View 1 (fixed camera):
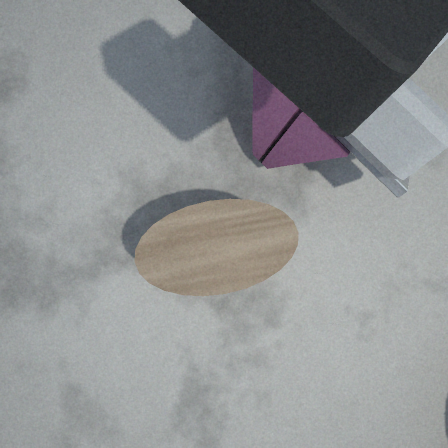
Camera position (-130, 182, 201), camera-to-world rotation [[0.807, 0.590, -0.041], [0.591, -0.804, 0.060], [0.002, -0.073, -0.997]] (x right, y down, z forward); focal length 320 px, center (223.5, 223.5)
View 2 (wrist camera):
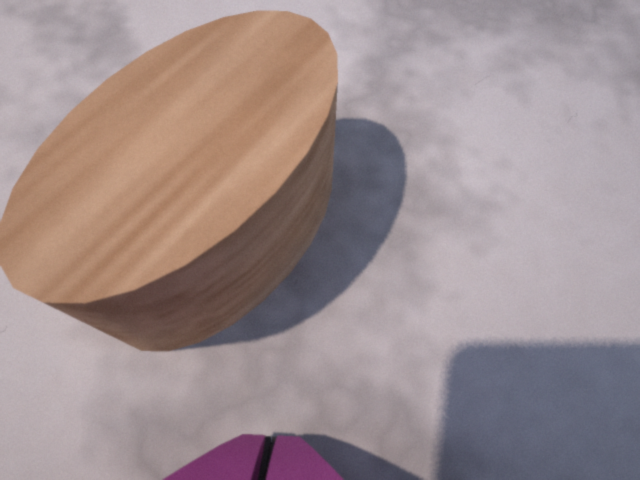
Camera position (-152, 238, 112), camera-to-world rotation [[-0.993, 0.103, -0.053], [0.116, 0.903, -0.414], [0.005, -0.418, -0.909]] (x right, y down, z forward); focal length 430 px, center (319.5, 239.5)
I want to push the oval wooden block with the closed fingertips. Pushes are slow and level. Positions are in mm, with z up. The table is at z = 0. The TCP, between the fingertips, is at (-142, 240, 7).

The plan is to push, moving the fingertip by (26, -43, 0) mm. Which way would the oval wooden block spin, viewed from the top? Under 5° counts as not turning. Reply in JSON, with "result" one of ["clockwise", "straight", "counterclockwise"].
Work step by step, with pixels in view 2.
The push goes from (271, 448) to (158, 277).
In view 2, it goes mostly up.
The center of mass is at (210, 189). Projected to the push's height, it's at (222, 217).
The push's line passes left of the center of mass.
Pushing up, left of the center of mass, turns it clockwise.
Answer: {"result": "clockwise"}
